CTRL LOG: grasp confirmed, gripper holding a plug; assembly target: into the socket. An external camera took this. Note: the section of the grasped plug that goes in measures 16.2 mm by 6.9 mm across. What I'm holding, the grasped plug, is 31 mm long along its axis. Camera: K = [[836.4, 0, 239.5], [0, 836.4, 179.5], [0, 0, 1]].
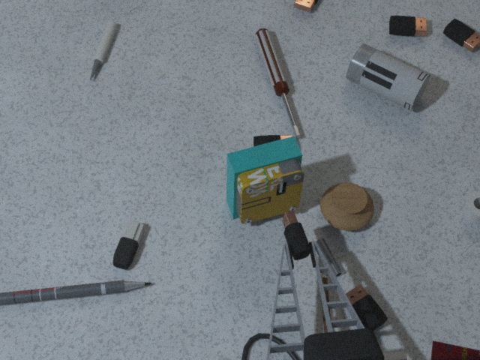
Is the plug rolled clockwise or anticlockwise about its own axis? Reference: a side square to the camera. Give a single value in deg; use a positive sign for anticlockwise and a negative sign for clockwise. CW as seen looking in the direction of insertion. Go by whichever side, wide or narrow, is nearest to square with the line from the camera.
-15
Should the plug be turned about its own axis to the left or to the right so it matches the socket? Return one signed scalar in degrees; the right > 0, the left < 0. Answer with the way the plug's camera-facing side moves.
-1
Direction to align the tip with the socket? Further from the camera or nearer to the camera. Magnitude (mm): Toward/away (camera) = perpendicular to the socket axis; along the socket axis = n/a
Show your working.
Tip at [287, 215], socket at [281, 188]
Gap along the axis ≈ 20.4 mm
Pushed straight in, it lands at [278, 191]
Its miss has a component of 1.3 px further from the camera
Scale that way ≈ 0.64 px/mm
Offset = 1.3 / 0.64 = 2.0 mm
Final answer: Nearer, 2.0 mm
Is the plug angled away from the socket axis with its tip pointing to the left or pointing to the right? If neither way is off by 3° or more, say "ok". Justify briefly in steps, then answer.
Tip at [287, 215]
30 mm back along its center line: [301, 253]
If it were straight, that would be at [302, 251]
The difference has a component of 1.2 px to the left
At about 1.45 px/mm, that's 1.2 / 1.45 = 0.8 mm
Its back end leans asin(0.8 / 30) = 2° that way, so its tip points to the right
Final answer: ok
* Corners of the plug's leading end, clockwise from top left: [284, 212], [293, 209], [290, 218], [281, 221]
